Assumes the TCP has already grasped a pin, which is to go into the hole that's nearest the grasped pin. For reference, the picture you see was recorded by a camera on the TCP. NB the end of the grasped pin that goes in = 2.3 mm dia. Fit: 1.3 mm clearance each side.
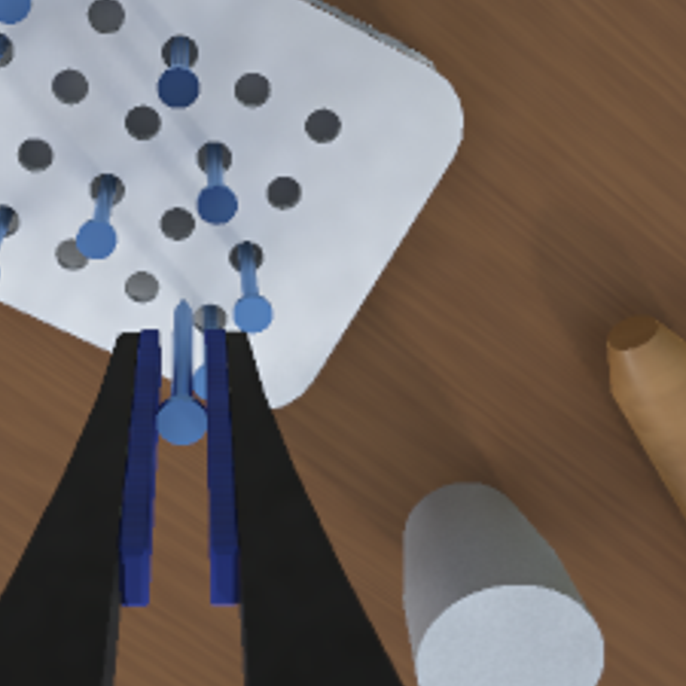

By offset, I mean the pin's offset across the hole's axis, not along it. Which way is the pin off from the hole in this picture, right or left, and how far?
Right, 1.0 mm
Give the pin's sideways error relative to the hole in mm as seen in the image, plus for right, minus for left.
+1.0 mm
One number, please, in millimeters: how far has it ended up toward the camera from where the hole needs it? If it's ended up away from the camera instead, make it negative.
-0.7 mm
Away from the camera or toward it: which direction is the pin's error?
Away from the camera.
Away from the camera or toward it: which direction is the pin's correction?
Toward the camera.
